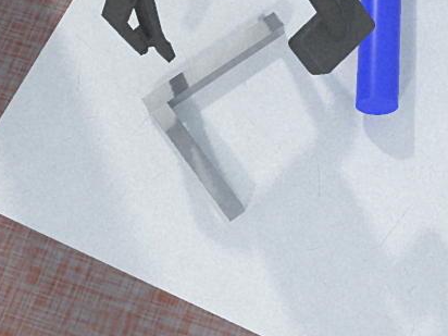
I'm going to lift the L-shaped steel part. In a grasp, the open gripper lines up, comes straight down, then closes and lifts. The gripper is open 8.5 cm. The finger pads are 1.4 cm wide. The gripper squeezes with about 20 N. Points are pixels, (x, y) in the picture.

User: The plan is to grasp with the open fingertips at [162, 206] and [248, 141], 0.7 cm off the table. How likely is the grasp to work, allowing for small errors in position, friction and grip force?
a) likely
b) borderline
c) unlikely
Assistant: b
